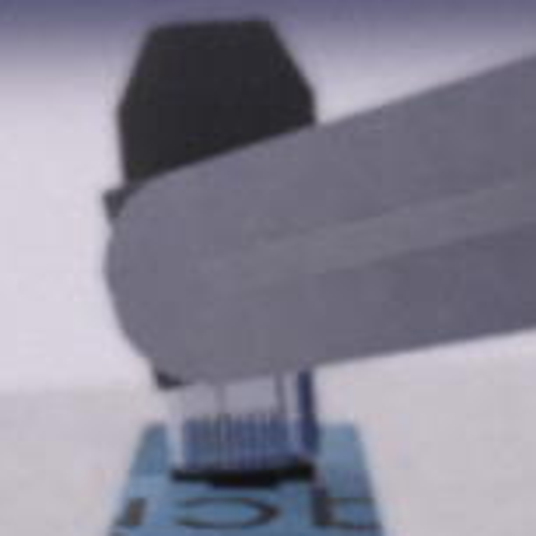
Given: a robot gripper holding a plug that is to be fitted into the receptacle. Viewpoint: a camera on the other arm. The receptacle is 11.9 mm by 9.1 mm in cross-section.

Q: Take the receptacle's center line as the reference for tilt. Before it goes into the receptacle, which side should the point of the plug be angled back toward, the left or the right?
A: It should be angled back toward the left.
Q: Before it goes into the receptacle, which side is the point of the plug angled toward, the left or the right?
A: It's angled toward the right.
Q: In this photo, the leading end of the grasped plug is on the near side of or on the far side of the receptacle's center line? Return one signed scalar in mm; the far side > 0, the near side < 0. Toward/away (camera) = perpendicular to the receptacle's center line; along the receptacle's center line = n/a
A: 0.0
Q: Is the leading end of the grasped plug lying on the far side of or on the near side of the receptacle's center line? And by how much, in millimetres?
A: 0.0 mm
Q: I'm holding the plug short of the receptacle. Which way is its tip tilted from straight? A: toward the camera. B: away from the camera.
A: A
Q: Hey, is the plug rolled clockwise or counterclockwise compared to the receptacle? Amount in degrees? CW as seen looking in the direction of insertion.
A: 14° counterclockwise
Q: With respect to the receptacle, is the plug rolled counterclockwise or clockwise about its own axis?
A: counterclockwise
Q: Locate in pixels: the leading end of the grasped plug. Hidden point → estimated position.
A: [245, 462]
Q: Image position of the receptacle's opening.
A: [245, 472]
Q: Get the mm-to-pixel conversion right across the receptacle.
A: 11.8
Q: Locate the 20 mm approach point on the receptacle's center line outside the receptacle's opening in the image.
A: [244, 234]
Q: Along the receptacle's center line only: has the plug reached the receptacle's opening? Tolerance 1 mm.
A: yes
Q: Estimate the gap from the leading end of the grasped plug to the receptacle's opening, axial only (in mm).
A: 0.9
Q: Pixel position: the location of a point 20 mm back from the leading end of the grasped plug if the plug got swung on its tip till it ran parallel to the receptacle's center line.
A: [244, 224]
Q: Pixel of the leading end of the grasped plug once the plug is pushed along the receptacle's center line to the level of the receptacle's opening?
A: [245, 472]
